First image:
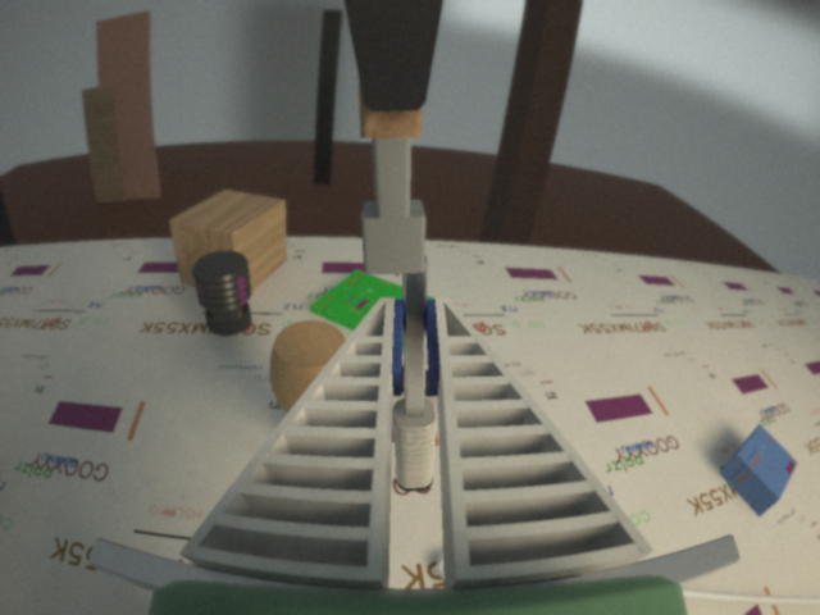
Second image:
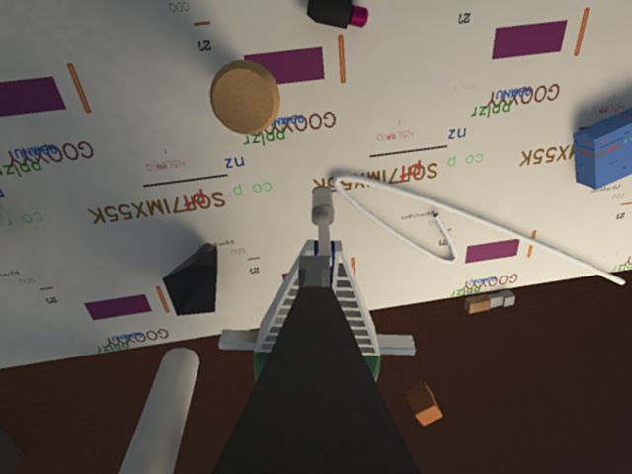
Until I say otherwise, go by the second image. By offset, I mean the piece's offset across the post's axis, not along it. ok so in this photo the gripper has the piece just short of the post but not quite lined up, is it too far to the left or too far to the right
too far to the left
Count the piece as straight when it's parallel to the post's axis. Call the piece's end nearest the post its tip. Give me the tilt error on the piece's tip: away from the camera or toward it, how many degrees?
Away from the camera, 3.7°
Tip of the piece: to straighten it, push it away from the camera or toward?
Toward
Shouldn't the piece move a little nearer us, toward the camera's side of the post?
Yes
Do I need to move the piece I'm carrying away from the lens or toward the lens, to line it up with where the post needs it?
I need to move it toward the lens.
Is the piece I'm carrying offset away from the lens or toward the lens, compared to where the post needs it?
It's offset away from the lens.
